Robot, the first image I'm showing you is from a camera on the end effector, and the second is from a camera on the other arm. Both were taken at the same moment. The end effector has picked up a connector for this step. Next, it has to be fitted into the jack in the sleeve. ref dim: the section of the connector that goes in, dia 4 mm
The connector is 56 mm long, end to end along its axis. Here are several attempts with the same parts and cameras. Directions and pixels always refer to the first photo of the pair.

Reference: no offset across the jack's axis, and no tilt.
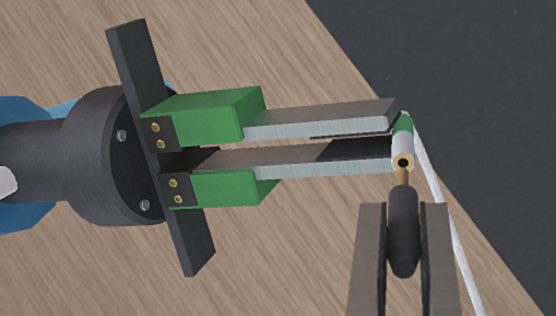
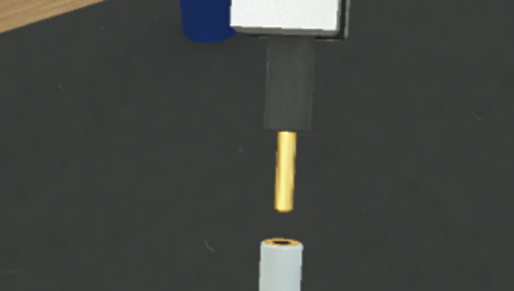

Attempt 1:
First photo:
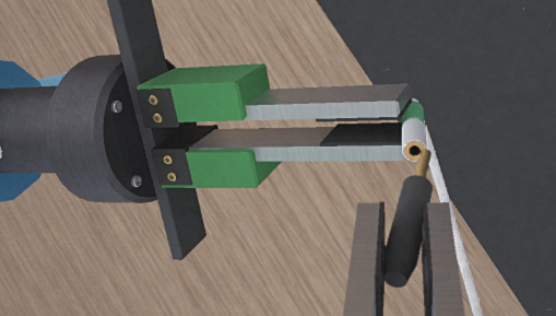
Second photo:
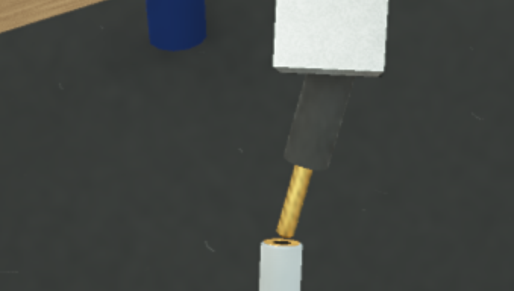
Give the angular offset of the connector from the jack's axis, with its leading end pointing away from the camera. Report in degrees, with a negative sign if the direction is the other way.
-13
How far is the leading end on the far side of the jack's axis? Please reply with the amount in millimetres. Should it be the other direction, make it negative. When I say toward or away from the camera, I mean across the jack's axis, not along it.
0.4
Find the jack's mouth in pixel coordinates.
(414, 150)
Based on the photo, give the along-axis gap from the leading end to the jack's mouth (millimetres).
0.9
